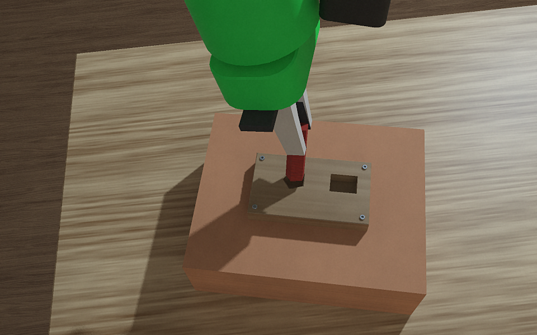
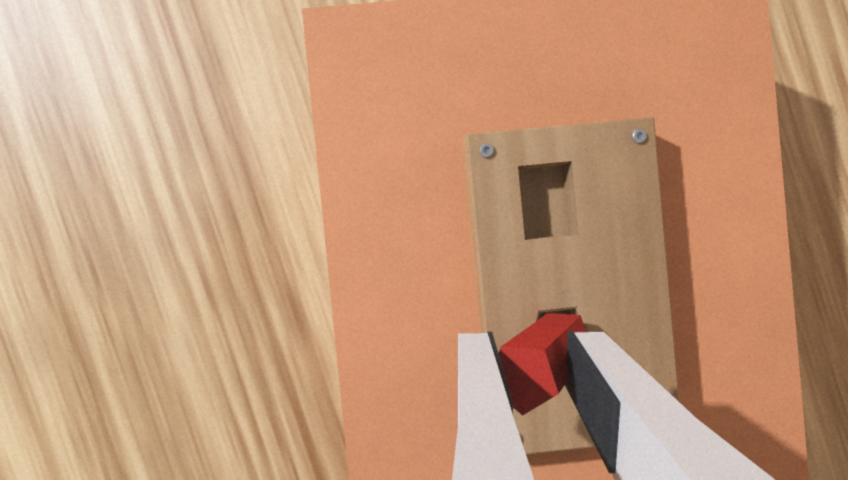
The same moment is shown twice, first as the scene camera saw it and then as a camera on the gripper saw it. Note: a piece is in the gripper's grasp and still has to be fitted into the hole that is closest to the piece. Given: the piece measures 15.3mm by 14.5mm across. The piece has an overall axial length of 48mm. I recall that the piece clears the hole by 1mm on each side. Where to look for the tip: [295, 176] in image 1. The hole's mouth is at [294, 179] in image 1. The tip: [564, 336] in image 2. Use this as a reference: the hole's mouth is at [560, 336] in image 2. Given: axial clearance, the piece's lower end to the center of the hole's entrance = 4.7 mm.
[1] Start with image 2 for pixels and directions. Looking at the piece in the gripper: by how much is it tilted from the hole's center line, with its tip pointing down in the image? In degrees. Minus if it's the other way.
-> -1
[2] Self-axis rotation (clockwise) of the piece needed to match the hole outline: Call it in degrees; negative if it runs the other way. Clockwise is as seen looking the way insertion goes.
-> -5
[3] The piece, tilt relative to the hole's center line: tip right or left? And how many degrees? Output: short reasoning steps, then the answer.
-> Tip at [564, 336]
30 mm back along its center line: [541, 359]
If it were straight, that would be at [598, 358]
The difference has a component of 53.9 px left
At about 4.15 px/mm, that's 53.9 / 4.15 = 13.0 mm
Its tail end leans asin(13.0 / 30) = 26° that way, so its tip points right
=> right, 26 degrees
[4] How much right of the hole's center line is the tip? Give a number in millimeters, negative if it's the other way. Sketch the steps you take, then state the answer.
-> Tip at [564, 336], hole at [560, 336]
Gap along the axis ≈ 4.7 mm
Pushed straight in, it lands at [559, 333]
Its miss has a component of 1.2 px left
Scale that way ≈ 3.33 px/mm
Offset = 1.2 / 3.33 = 0.4 mm
=> -0.4
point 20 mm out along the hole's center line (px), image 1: [294, 167]
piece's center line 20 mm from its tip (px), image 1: [296, 156]
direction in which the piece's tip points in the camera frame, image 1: [-0.03, 0.81, 0.58]
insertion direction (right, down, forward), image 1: [0.05, 0.49, 0.87]
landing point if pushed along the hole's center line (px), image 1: [295, 178]
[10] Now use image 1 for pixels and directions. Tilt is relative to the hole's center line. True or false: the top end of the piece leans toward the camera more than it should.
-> False
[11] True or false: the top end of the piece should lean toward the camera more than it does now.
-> True
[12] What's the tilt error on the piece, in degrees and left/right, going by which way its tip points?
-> 4° left
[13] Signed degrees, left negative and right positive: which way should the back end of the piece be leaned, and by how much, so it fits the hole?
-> -4°
